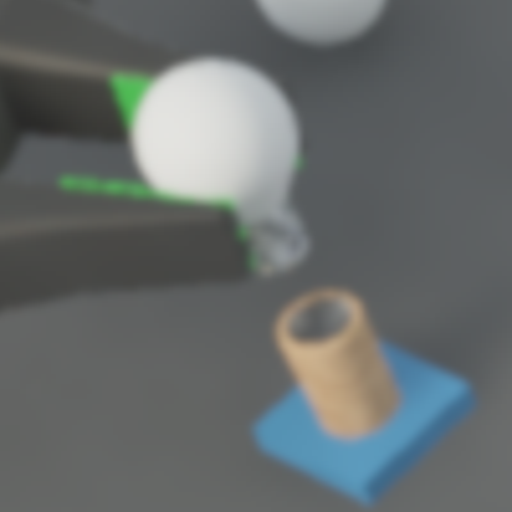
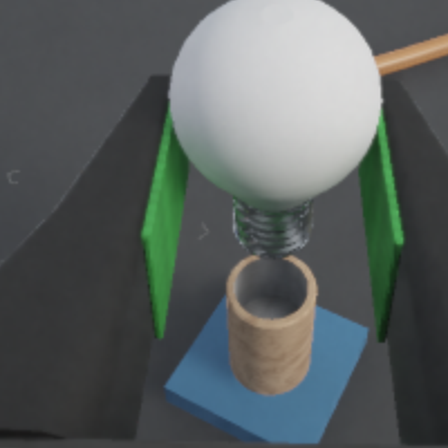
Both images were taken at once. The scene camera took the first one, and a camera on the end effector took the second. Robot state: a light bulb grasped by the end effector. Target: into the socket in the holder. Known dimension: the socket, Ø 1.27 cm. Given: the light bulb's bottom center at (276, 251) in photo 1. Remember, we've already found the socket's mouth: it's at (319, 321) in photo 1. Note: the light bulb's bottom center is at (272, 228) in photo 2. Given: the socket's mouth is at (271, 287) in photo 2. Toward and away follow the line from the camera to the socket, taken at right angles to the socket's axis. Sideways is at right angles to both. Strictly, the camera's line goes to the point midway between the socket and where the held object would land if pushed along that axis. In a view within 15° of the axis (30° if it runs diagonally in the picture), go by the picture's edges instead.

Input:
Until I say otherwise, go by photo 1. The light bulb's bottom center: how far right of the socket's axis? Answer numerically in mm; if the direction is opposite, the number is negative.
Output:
-1

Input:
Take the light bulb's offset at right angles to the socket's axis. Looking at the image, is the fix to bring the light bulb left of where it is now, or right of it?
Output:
The fix is to bring it right.

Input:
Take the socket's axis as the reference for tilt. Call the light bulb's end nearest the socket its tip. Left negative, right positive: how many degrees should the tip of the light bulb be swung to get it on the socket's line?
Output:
-2°

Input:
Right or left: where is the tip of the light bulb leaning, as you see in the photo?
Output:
right

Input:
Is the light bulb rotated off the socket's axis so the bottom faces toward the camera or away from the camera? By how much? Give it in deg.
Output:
Toward, 1°

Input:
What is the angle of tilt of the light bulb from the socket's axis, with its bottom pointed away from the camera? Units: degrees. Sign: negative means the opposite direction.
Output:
-1

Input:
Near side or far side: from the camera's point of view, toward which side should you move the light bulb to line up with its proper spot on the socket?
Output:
Near side

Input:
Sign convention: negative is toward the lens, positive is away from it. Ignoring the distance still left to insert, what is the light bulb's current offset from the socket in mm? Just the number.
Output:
1
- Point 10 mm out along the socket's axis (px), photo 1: (301, 283)
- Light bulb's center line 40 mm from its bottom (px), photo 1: (188, 84)
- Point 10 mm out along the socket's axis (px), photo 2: (272, 251)
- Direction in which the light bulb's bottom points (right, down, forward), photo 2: [-0.02, 0.69, 0.72]
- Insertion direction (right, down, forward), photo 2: [-0.02, 0.72, 0.70]
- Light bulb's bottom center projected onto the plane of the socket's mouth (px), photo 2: (271, 296)
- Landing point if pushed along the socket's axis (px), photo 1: (310, 321)
